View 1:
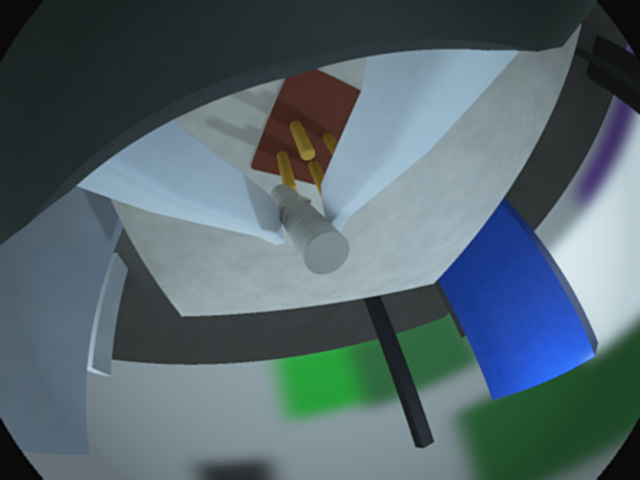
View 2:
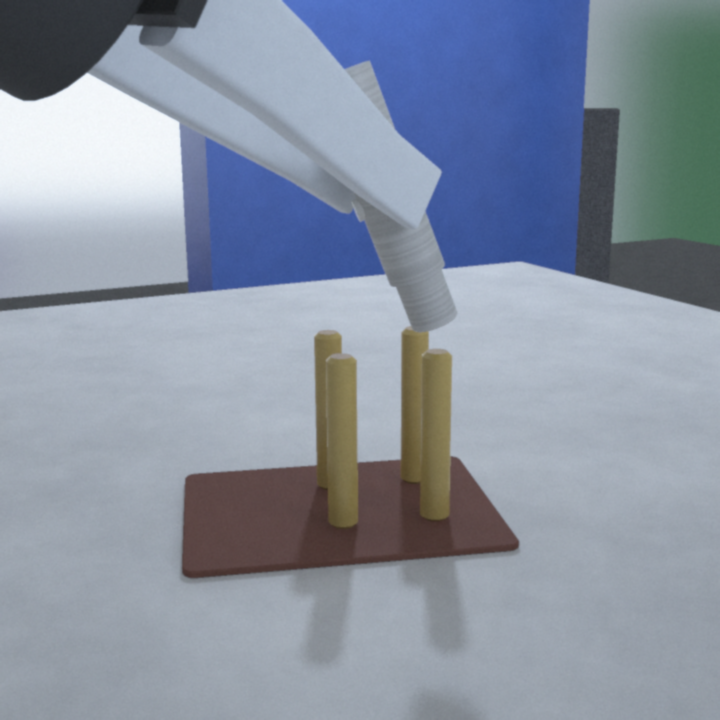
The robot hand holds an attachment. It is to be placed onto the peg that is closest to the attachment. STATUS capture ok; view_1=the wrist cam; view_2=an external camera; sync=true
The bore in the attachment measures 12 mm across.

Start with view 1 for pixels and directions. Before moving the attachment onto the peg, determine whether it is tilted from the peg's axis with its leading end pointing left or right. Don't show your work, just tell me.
left

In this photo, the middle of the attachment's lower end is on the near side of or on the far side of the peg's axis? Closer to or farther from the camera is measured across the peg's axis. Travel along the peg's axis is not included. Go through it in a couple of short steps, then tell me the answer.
View 1: leading end at [281, 194], peg at [290, 191]
View 2: leading end at [435, 321], peg at [437, 351]
Let g be the gap along the axis, d the offset away from view 1's camera, and s the offset to the right in view 1
s ≈ -7.7 mm
In view 1 it looks 1.1 mm out along the axis: 0.6 g + 0.8 d + 0.03 s = 1.1
In view 2 it looks 10.5 mm out along the axis: 0.97 g + 0.18 d + 0.18 s = 10.5
Solving: g = 13.9 mm, d = -8.7 mm
=> near side

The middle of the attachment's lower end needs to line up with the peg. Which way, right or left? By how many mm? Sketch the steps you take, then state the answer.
Leading end at [281, 194], peg at [290, 191]
Gap along the axis ≈ 14.0 mm
Pushed straight on, it lands at [279, 184]
Its miss has a component of 9.4 px left
Scale that way ≈ 1.23 px/mm
Offset = 9.4 / 1.23 = 7.6 mm
=> right, 7.6 mm

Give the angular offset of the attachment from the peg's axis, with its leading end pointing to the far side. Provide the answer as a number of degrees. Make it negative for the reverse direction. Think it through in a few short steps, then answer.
Leading end at [281, 194]
50 mm back along its center line: [300, 218]
If it were straight, that would be at [291, 244]
The difference has a component of 19.0 px to the near side
At about 1.16 px/mm, that's 19.0 / 1.16 = 16.4 mm
Its rear end leans asin(16.4 / 50) = 19° that way, so its leading end points to the far side
=> 19
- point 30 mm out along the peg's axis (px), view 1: [296, 215]
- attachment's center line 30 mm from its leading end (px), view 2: [405, 243]
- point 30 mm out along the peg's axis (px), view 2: [438, 270]
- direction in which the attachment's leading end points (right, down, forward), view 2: [0.36, 0.87, 0.33]
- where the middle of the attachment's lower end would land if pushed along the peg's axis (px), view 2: [434, 359]
